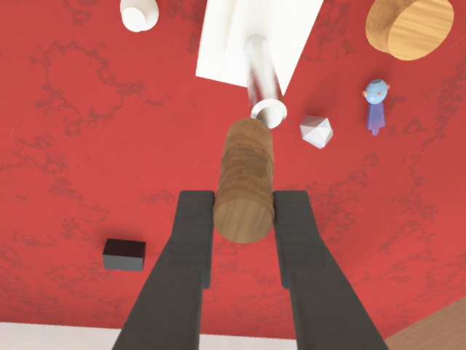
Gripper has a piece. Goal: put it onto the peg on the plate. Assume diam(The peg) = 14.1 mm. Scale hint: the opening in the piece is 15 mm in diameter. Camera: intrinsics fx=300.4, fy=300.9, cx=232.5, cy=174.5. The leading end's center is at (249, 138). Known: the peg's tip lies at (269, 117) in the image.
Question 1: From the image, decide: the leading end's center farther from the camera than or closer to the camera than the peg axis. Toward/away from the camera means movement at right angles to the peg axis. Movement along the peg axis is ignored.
farther

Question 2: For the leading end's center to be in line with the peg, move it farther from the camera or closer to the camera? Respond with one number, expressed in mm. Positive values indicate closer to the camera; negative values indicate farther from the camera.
7.0

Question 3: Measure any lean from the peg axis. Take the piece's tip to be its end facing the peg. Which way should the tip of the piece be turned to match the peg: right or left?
Left

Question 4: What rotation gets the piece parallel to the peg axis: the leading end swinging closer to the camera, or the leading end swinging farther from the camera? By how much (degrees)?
12 degrees closer

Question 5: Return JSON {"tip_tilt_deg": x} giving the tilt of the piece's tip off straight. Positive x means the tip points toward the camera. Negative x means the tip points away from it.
{"tip_tilt_deg": -12}

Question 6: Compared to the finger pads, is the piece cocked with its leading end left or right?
right

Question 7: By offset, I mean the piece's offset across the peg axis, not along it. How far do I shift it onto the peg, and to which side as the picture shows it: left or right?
9.0 mm to the right

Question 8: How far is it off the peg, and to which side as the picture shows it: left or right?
9.0 mm to the left

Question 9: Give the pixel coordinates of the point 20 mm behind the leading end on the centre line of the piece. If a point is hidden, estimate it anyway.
(247, 165)

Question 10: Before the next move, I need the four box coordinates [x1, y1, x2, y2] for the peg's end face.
[256, 106, 282, 128]

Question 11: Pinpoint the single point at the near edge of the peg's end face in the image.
(268, 106)

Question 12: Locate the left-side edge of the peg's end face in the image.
(256, 119)

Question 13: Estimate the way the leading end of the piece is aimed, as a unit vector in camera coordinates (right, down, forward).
[0.08, -0.55, 0.83]

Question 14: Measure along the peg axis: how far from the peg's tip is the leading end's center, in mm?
2.1 mm

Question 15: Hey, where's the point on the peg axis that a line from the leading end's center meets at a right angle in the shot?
(270, 120)

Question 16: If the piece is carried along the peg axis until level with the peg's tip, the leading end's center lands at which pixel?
(248, 135)
